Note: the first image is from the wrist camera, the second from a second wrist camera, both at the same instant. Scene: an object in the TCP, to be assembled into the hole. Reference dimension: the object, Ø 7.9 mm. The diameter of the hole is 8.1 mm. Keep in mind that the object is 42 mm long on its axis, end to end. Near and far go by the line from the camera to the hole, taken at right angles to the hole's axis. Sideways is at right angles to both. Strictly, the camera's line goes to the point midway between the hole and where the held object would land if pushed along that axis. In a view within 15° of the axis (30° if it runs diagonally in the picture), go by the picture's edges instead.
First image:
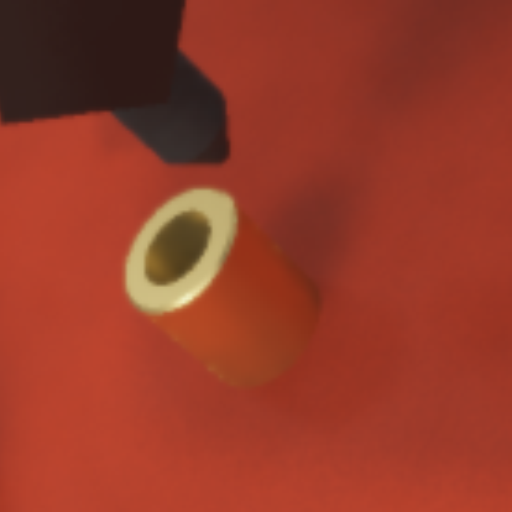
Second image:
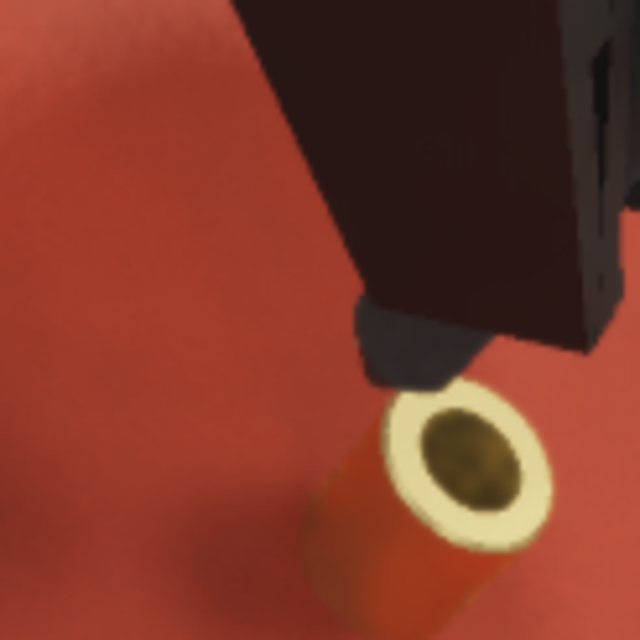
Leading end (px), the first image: (223, 156)
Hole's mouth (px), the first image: (176, 247)
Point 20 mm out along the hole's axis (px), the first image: (35, 118)
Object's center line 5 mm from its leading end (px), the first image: (189, 124)
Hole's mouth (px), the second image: (471, 460)
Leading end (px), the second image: (375, 377)
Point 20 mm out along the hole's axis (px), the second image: (619, 295)
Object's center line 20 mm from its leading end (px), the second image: (526, 197)
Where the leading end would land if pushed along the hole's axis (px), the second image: (357, 400)
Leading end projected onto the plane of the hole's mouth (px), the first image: (241, 175)
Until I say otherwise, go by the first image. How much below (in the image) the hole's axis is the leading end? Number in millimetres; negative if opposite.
-9
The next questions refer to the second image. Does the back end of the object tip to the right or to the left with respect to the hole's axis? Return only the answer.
Right
